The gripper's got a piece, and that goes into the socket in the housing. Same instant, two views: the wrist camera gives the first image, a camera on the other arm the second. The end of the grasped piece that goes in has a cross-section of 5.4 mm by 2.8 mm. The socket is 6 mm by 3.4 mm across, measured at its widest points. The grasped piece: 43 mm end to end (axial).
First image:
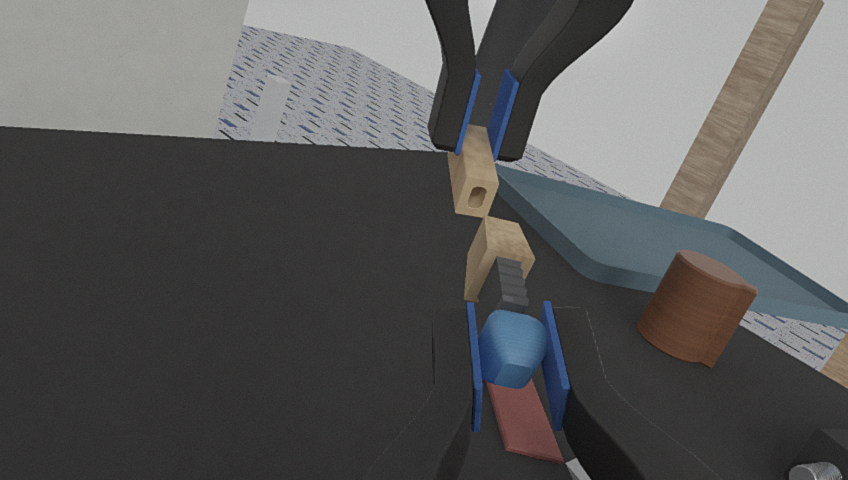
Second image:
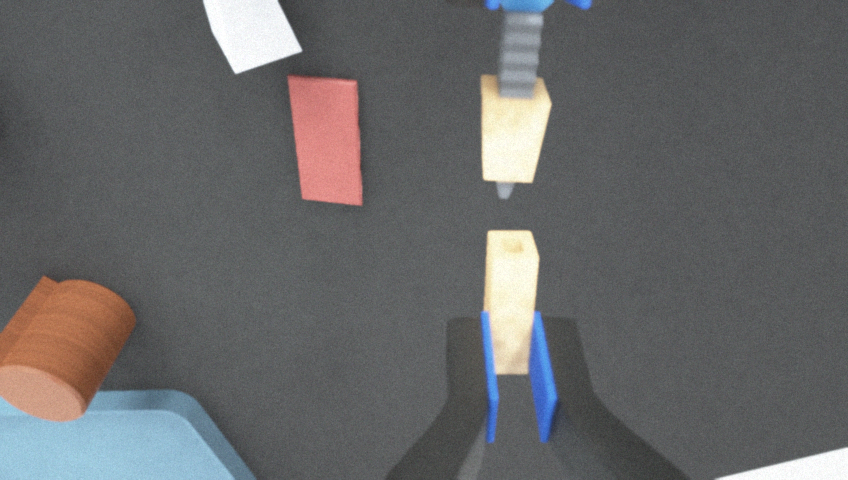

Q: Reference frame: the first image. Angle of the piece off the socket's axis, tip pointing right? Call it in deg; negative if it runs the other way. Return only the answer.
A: +2

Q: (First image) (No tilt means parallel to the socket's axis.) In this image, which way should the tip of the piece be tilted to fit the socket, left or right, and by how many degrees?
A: Left, 2 degrees

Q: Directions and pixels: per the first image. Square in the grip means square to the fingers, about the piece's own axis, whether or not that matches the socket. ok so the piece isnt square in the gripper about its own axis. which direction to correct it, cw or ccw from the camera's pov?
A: ccw
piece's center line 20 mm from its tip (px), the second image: (515, 75)

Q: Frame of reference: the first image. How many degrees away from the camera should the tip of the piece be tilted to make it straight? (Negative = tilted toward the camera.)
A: -2°

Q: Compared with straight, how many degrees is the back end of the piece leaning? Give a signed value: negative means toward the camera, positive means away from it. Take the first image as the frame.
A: -2°
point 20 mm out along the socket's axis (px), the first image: (487, 255)

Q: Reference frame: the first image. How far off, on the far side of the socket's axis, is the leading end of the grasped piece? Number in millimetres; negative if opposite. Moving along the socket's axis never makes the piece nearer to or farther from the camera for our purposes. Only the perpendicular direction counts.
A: +1
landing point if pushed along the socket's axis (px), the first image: (485, 199)
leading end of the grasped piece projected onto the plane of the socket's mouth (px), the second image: (500, 244)
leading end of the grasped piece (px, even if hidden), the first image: (490, 224)
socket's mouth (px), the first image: (476, 197)
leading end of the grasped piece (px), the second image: (503, 194)
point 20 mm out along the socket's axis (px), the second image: (520, 133)
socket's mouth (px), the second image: (512, 244)
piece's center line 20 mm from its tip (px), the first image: (499, 286)
